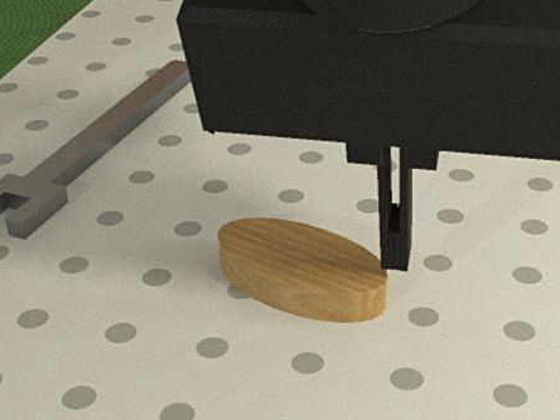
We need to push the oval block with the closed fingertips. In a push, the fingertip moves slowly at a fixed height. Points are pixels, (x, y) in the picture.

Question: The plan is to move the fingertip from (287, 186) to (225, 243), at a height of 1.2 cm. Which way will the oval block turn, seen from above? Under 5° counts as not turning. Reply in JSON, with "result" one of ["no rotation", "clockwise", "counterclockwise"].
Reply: {"result": "counterclockwise"}
